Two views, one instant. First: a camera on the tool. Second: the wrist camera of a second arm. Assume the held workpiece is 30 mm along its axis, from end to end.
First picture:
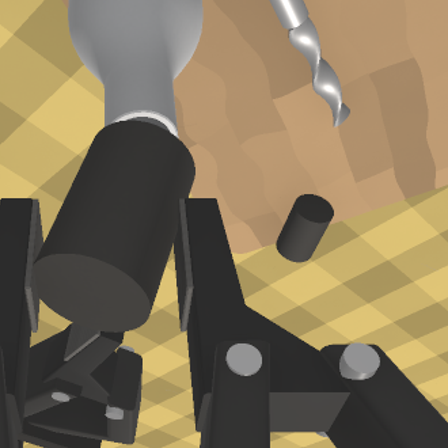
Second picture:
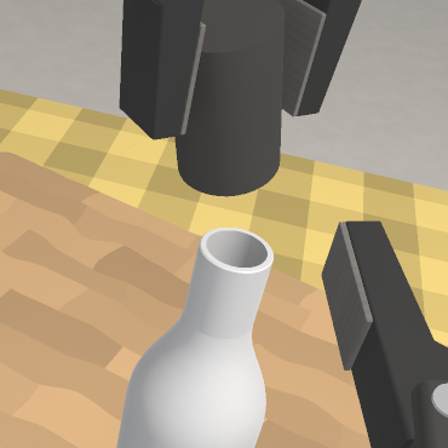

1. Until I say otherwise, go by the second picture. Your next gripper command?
Swing the held workpiece's tail end 12 degrees to the right and 13 degrees further from the camera, pivoting on its leading end. Shift the held workpiece 0.0057 m to the right and 0.0054 m nearer to the camera. Then slide it straight on.
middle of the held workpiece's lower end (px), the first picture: (142, 162)
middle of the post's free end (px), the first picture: (141, 141)
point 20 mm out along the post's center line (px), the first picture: (144, 213)
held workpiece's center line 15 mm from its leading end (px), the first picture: (118, 223)
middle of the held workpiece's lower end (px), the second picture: (228, 162)
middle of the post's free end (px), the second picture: (236, 248)
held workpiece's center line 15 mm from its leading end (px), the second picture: (226, 96)
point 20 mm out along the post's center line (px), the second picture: (260, 159)
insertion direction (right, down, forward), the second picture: [-0.11, 0.76, 0.65]
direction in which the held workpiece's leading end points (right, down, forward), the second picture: [0.14, 0.63, 0.76]
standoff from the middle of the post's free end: 0.0150 m
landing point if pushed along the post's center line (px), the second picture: (212, 227)
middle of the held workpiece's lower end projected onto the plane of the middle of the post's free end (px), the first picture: (140, 109)
